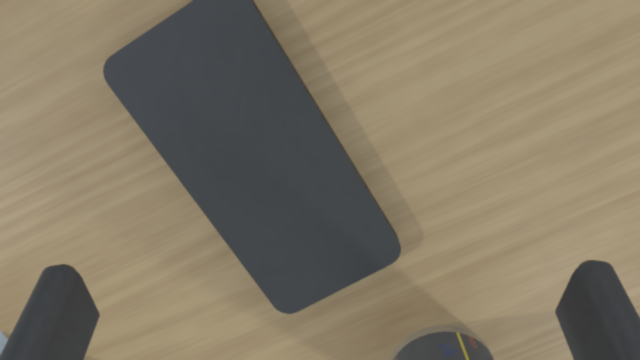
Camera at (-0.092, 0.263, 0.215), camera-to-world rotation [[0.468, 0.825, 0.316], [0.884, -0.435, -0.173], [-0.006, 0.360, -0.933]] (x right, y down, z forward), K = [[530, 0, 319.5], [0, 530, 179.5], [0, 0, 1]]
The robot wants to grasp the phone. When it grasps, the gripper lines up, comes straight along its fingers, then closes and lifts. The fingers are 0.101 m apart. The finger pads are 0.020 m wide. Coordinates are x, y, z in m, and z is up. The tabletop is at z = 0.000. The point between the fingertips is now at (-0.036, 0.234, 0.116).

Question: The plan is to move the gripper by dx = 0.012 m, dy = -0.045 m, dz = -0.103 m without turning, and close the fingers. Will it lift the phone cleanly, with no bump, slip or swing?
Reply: No

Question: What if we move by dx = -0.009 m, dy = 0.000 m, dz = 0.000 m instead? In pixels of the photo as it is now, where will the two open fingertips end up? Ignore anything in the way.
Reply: (69, 257) and (547, 253)

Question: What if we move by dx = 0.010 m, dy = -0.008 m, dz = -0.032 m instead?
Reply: (139, 264) and (497, 261)

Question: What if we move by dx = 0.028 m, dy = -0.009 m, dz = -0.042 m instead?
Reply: (179, 294) and (505, 291)

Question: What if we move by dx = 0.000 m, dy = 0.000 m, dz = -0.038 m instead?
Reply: (148, 214) and (504, 211)

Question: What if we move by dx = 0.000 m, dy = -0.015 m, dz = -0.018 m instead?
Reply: (75, 271) and (474, 268)
